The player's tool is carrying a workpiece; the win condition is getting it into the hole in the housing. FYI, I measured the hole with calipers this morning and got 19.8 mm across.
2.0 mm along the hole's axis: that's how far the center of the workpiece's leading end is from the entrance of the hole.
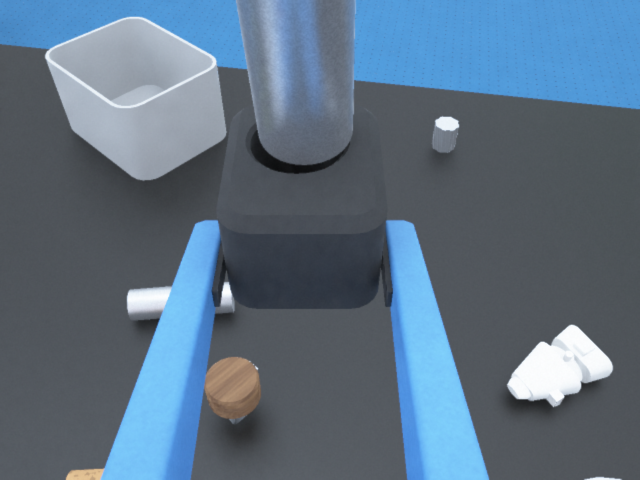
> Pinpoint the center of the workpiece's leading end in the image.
[305, 128]
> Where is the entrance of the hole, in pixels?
[297, 139]
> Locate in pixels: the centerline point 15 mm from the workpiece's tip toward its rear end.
[301, 71]
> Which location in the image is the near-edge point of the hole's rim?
[298, 170]
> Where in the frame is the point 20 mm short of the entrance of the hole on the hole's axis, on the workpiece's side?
[294, 51]
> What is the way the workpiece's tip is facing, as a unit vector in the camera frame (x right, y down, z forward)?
[0.03, 0.55, 0.83]
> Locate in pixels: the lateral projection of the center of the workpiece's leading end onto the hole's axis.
[297, 131]
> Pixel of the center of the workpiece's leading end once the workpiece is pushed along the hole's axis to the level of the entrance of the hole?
[305, 136]
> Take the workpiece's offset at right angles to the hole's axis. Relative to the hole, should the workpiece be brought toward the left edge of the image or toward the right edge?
It should be brought toward the left edge.
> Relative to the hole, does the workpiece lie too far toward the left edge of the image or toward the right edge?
It lies too far toward the right edge.
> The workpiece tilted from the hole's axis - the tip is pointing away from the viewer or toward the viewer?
Away
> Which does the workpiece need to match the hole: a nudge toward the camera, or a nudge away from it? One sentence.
It needs a nudge toward the camera.
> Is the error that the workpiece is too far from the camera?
Yes
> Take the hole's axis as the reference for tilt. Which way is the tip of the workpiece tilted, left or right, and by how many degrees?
Right, 2 degrees
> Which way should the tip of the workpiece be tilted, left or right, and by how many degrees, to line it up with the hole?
Left, 2 degrees
